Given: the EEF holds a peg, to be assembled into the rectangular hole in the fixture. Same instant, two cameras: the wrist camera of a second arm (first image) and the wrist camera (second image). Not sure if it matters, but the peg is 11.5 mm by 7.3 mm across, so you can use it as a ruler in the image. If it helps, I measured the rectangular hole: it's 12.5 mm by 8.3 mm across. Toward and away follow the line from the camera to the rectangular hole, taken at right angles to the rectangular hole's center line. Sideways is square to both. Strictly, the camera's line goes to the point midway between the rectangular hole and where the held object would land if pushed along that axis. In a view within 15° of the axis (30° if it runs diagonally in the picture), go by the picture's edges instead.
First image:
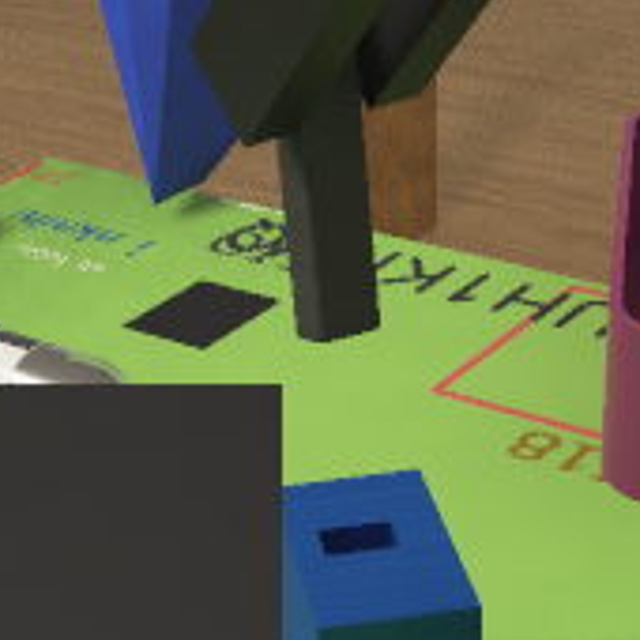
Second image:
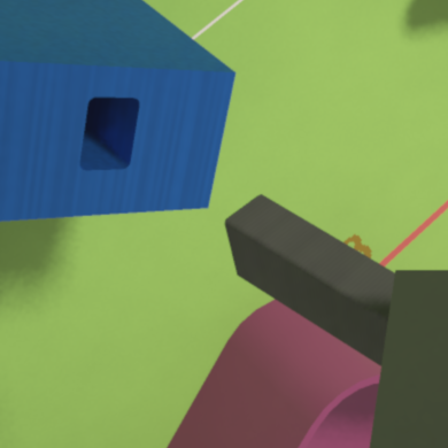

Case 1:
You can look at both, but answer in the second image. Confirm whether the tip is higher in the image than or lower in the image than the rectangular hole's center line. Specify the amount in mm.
3.1 mm higher
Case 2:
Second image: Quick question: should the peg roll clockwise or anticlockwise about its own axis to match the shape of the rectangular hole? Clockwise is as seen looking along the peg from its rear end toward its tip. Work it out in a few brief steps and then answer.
Across its tip, its midline runs from (231, 246) to (262, 222)
Matched to the rectangular hole, that would run from (231, 238) to (262, 230)
So it's rolled about 26° anticlockwise
Answer: clockwise
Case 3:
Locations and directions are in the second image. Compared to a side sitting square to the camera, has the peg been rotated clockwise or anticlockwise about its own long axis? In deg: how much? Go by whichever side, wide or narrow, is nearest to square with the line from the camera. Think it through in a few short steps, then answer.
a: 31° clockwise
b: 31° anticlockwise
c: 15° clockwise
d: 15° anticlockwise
Across its tip, its midline runs from (231, 246) to (262, 222)
Square to the camera, that would run from (235, 252) to (258, 215)
So it's rolled about 31° clockwise
Answer: a
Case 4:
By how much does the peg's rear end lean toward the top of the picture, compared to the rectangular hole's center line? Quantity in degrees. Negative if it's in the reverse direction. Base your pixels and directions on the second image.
10
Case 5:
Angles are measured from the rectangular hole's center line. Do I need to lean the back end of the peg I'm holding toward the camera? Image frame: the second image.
Yes.
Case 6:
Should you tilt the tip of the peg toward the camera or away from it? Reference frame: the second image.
away
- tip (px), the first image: (339, 334)
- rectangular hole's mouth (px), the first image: (358, 538)
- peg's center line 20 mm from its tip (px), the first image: (326, 202)
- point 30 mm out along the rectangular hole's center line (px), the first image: (352, 371)
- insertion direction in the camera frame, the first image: [0.05, 0.81, 0.58]
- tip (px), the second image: (247, 233)
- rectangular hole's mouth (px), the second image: (109, 134)
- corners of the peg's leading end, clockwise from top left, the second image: (224, 219), (257, 195), (267, 247), (237, 271)
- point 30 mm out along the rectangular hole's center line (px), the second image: (206, 226)
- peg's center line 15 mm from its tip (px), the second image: (326, 282)
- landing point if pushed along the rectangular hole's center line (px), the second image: (130, 126)
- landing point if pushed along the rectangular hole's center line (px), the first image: (347, 529)
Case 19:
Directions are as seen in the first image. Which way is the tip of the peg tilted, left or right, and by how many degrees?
Right, 3 degrees
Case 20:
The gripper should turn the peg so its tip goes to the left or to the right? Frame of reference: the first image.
So the tip goes to the left.
